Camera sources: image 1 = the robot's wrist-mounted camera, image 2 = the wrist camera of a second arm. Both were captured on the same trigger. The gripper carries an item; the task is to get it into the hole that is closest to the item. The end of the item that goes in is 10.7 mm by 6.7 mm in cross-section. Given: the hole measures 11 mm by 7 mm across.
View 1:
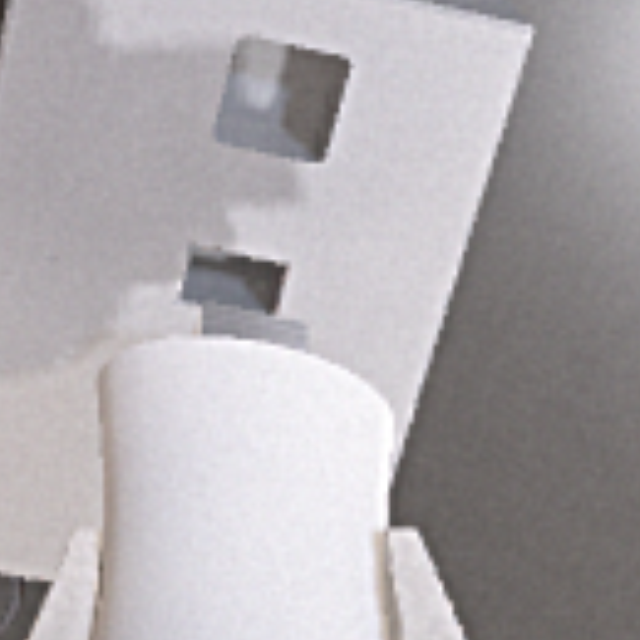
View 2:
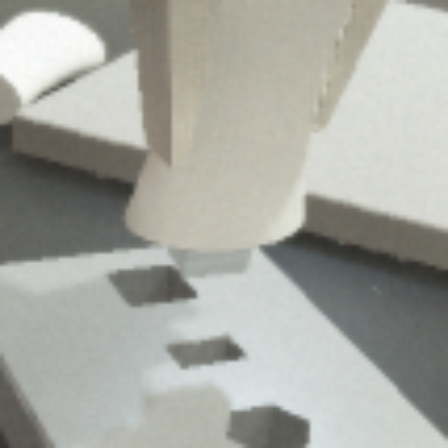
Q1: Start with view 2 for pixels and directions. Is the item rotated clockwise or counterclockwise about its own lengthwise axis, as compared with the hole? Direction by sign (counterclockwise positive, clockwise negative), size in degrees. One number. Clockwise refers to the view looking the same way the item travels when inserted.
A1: -1
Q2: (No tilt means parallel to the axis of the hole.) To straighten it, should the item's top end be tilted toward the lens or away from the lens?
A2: Away from the lens, 10 degrees.
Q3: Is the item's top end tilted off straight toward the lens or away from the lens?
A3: Toward the lens, 10 degrees.
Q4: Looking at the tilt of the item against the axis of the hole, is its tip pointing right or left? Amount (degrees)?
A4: left, 6°
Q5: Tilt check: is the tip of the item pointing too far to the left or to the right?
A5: left
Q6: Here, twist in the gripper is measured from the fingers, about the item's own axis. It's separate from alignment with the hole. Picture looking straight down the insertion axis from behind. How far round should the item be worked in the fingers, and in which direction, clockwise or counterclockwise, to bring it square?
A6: 15° counterclockwise
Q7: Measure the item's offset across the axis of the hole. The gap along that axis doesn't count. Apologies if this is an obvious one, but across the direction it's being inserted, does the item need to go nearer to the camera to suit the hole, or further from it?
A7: nearer
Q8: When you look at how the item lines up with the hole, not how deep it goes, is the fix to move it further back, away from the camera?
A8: No
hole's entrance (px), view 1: (232, 284)
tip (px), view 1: (245, 335)
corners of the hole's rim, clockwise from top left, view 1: (192, 246), (287, 265), (272, 320), (178, 302)
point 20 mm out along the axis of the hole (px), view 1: (238, 394)
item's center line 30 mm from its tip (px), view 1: (245, 628)
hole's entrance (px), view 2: (205, 351)
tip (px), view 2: (206, 262)
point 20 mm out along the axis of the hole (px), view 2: (215, 237)
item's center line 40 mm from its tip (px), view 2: (257, 27)
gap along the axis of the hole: 14.3 mm
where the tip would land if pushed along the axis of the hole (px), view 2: (199, 342)
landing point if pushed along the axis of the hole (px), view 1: (241, 262)
